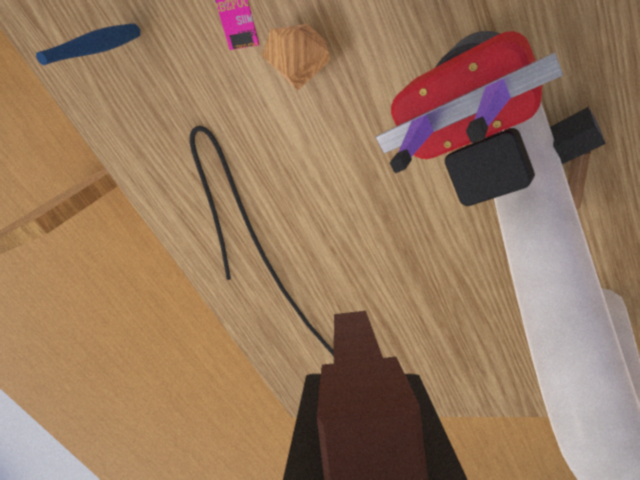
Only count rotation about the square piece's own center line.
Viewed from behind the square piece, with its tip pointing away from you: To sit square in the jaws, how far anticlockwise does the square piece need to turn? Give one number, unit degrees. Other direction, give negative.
-6
